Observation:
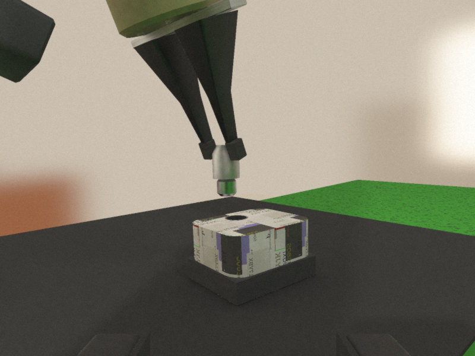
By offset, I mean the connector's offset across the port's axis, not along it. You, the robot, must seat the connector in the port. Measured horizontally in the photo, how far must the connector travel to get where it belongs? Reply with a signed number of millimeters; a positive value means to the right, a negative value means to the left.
+7 mm
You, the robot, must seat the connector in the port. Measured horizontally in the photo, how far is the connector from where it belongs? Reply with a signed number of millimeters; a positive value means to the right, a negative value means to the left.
-7 mm
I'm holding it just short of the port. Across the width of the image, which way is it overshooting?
To the left.
